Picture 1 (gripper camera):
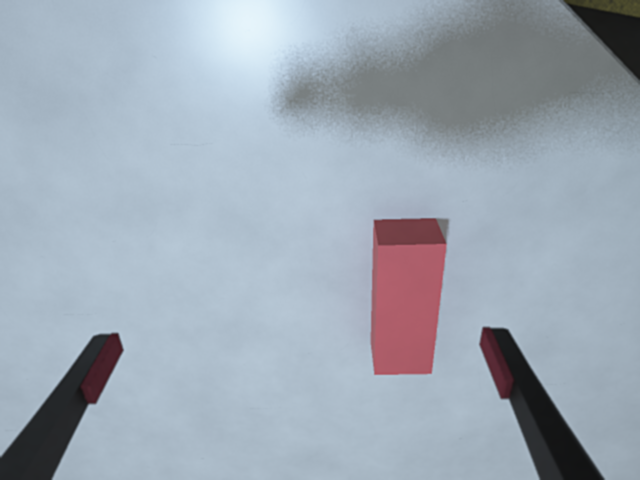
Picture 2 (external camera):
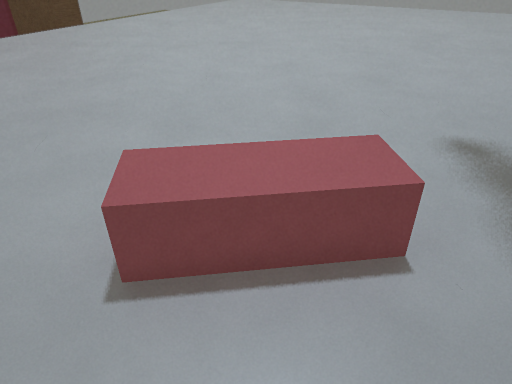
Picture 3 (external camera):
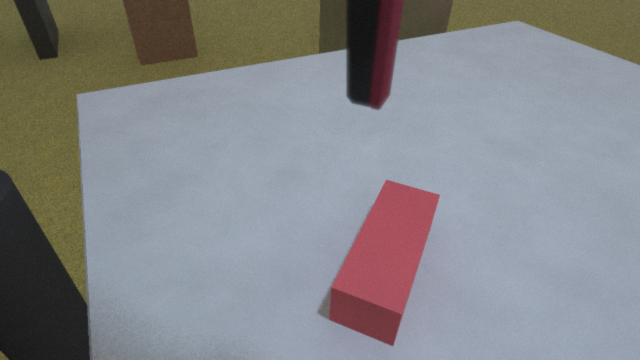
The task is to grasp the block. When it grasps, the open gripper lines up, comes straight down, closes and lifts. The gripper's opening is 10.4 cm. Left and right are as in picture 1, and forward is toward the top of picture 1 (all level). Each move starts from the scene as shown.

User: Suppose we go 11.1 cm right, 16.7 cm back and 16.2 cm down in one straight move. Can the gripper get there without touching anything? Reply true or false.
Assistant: true

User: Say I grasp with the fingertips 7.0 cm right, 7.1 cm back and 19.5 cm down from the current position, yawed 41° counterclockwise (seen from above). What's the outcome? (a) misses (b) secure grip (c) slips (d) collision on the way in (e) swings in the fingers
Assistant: c

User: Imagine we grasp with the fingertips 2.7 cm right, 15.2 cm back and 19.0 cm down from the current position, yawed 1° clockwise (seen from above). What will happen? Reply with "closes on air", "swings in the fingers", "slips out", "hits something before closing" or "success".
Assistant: hits something before closing

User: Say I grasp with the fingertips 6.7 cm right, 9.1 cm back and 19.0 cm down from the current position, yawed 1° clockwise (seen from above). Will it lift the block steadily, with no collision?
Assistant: Yes.

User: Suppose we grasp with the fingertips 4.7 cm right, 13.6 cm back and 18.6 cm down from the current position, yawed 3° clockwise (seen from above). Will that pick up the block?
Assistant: Yes

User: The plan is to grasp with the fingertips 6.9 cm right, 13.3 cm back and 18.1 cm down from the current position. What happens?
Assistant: It's held firmly, and lifts cleanly.
